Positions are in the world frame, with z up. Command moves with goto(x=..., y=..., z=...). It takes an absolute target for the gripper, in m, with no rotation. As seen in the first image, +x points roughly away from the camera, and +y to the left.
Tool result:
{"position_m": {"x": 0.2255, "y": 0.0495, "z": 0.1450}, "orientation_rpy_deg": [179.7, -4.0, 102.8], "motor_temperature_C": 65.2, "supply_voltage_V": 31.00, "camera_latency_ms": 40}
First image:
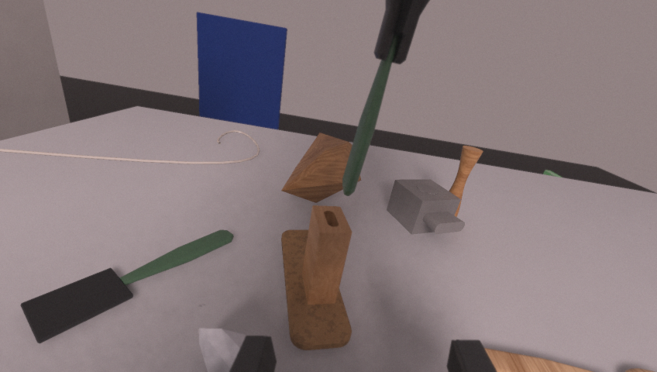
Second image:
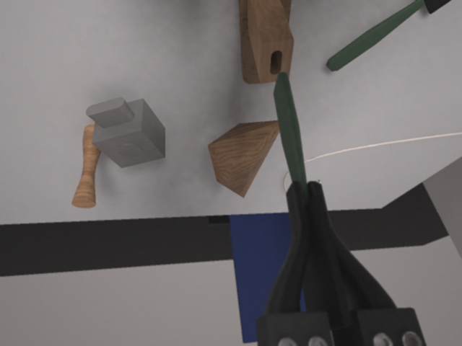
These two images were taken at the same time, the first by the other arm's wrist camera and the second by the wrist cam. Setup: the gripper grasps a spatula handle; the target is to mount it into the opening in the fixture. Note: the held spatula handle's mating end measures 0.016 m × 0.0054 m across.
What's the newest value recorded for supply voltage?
31.00 V
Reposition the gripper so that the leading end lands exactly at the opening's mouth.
goto(x=0.2317, y=0.0550, z=0.1232)
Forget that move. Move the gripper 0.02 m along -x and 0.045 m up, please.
goto(x=0.2055, y=0.0495, z=0.1900)
